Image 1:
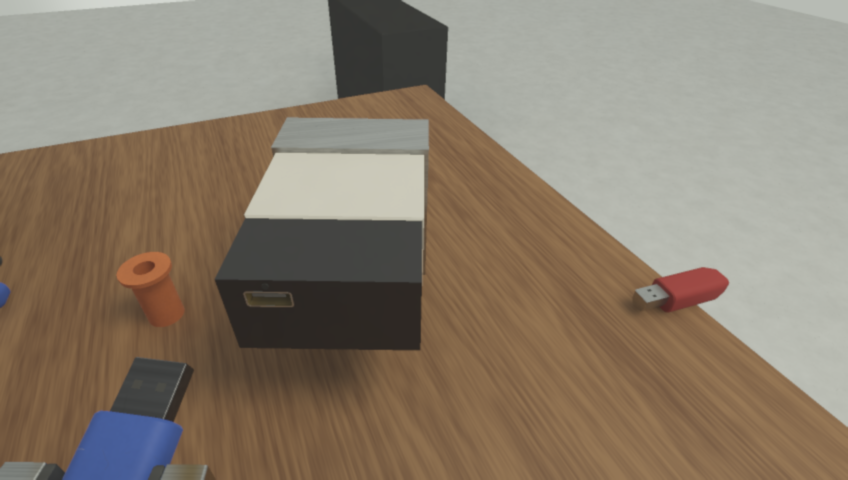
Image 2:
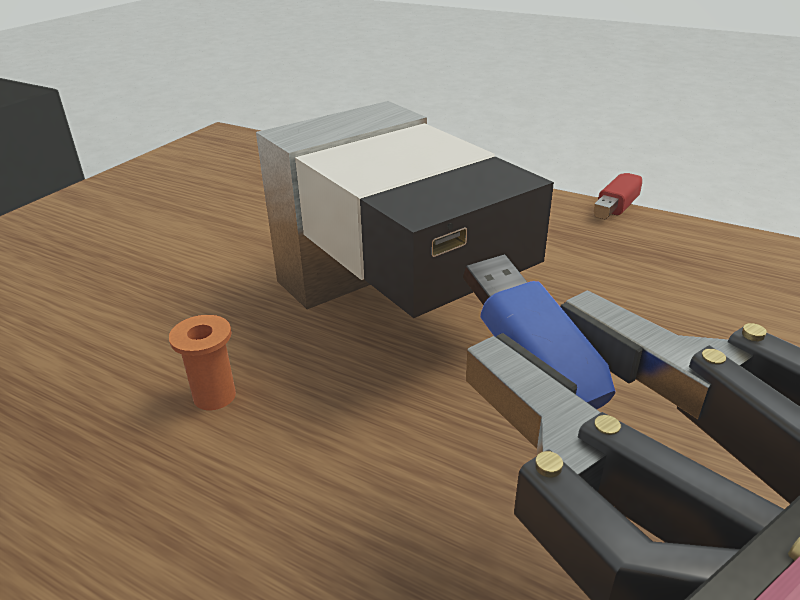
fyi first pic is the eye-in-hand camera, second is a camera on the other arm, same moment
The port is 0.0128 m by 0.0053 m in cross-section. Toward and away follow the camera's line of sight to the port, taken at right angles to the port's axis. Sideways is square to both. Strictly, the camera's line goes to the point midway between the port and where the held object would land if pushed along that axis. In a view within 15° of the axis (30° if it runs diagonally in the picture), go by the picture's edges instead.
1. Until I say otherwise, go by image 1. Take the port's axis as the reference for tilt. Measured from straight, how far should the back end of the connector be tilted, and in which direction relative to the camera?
19°, toward the camera
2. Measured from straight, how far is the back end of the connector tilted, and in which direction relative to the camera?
19°, away from the camera
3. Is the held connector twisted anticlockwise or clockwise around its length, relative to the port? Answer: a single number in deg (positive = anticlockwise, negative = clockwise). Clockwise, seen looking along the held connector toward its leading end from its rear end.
0
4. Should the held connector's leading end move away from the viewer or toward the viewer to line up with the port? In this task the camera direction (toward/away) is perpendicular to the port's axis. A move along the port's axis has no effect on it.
away
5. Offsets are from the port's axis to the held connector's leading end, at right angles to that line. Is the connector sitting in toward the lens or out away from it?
in
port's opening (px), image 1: [269, 299]
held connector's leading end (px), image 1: [165, 362]
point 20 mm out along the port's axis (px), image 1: [248, 357]
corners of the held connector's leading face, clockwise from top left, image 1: [134, 356], [186, 362], [195, 369], [145, 362]
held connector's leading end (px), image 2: [483, 265]
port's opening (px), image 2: [449, 242]
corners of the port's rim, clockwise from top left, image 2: [433, 240], [466, 228], [465, 243], [432, 256]
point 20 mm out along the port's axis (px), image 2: [494, 269]
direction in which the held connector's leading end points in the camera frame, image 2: [-0.46, -0.71, 0.53]
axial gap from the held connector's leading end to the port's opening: 30 mm
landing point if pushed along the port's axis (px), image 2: [414, 222]
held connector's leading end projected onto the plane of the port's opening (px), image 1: [212, 271]
